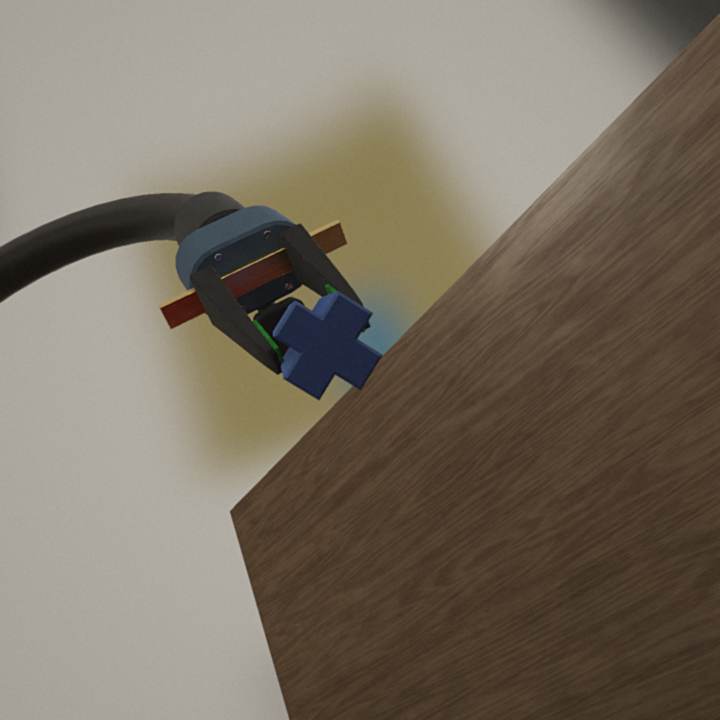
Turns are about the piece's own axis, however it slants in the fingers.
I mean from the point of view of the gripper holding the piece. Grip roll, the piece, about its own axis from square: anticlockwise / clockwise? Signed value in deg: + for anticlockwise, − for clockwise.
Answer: -32
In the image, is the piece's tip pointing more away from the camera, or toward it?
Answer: Toward
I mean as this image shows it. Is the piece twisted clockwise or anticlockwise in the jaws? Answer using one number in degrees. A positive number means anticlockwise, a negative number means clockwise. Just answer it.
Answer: 32
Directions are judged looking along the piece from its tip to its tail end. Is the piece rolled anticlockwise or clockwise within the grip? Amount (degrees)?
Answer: 32° anticlockwise
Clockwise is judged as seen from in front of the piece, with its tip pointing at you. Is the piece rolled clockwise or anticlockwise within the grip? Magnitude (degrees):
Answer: 32° anticlockwise
